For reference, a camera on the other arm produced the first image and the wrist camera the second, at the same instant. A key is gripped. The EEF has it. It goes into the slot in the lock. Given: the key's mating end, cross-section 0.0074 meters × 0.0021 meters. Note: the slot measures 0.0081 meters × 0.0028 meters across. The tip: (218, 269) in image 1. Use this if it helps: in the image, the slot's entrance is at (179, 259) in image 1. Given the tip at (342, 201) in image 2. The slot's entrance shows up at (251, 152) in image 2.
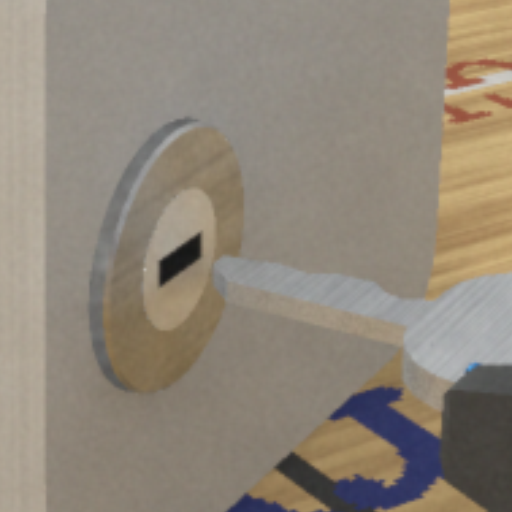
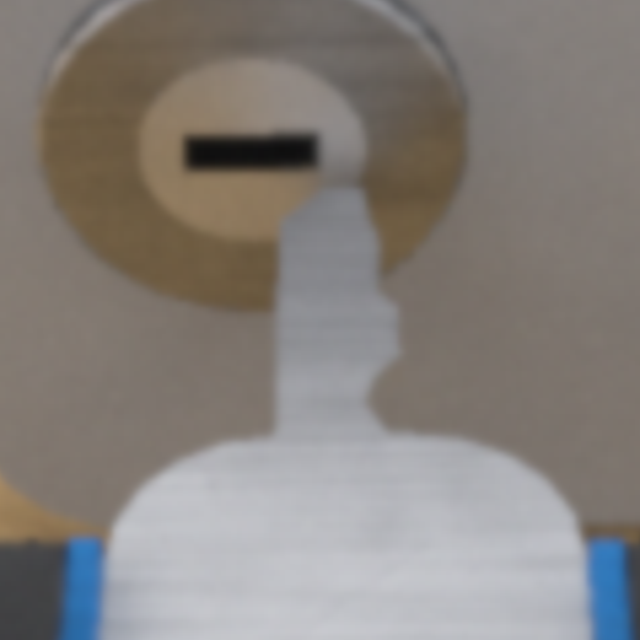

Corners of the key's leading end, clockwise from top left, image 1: (212, 263), (224, 255), (223, 275), (212, 284)
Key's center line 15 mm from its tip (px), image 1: (361, 305)
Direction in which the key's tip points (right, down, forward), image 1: [-0.89, -0.18, 0.42]
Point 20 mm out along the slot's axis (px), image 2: (244, 384)
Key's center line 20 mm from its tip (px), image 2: (343, 435)
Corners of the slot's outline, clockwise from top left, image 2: (181, 134), (319, 131), (320, 169), (184, 172)
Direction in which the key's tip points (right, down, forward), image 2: [0.02, -0.76, 0.65]
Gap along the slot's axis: 1.2 mm
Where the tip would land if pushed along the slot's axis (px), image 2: (342, 189)
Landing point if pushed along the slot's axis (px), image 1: (207, 267)

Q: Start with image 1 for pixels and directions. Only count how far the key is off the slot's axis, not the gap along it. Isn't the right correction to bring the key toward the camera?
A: Yes

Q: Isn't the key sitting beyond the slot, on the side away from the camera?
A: Yes

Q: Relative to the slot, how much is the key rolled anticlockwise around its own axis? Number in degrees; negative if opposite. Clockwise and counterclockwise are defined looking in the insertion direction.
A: 0

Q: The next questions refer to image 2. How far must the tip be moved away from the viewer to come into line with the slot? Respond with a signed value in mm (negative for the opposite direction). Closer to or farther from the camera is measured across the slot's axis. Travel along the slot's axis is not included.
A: -2.7

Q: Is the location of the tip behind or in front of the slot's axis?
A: Behind

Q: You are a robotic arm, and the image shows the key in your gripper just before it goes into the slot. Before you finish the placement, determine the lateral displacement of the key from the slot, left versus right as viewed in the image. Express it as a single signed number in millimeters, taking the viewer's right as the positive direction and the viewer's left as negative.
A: +5.4 mm
